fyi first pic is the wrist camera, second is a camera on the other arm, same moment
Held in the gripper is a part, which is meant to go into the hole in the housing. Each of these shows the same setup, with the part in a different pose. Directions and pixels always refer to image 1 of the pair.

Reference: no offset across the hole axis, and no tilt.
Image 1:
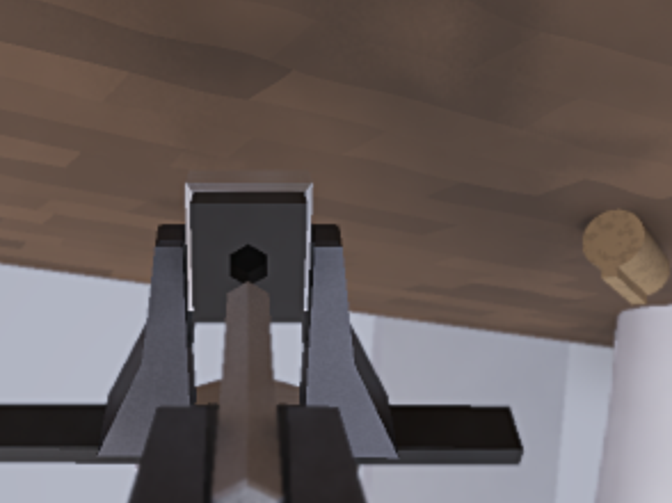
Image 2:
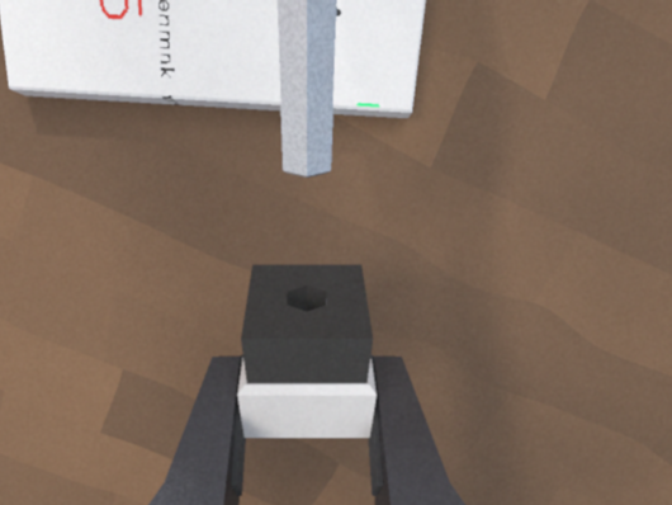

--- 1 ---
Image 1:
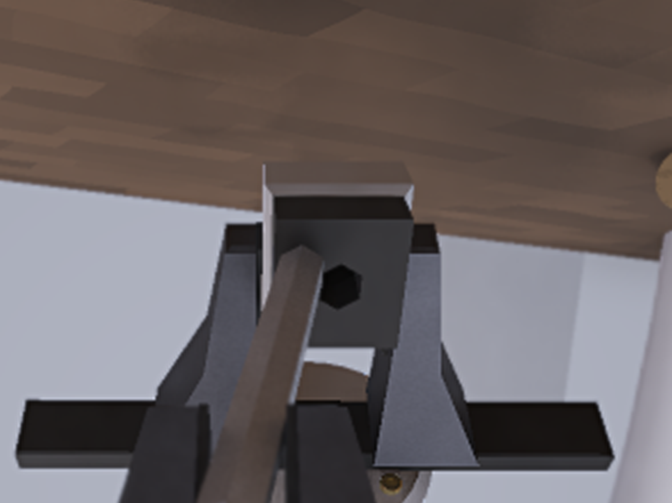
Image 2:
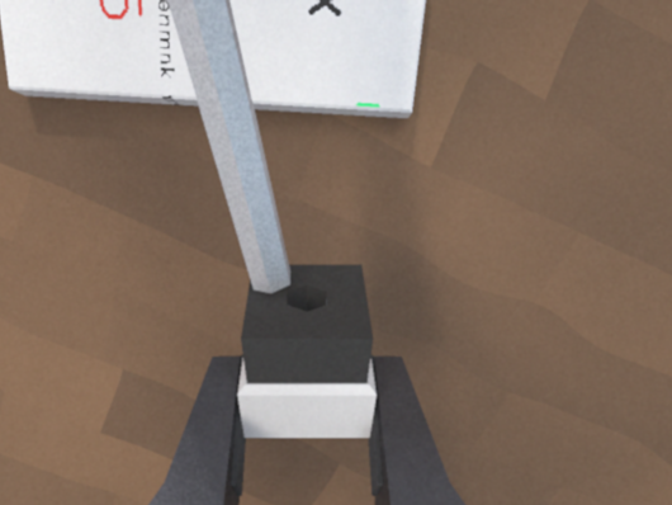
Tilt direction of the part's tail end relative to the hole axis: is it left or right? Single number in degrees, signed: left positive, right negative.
9

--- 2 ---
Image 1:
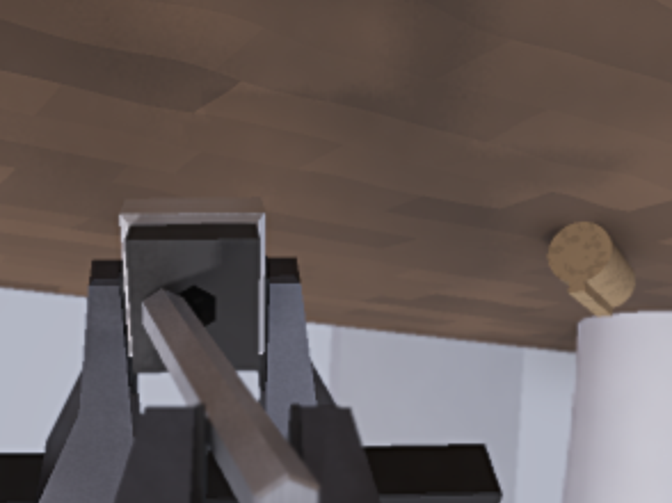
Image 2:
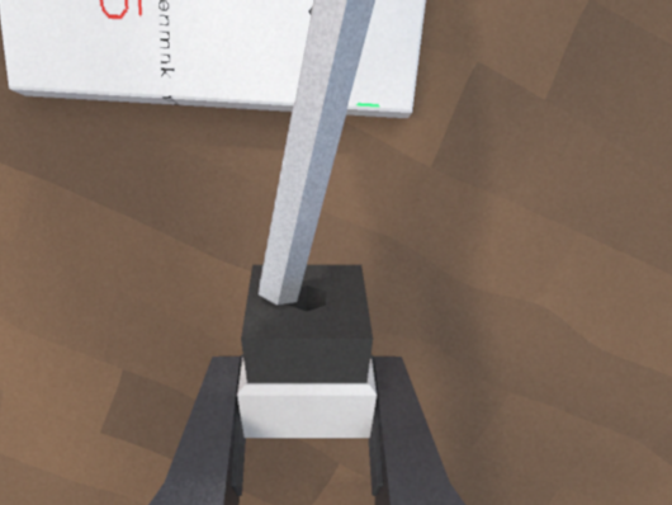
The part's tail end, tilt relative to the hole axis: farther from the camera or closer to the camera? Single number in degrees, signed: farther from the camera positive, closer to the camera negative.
-2
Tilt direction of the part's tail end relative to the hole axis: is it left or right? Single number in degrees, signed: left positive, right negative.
-13
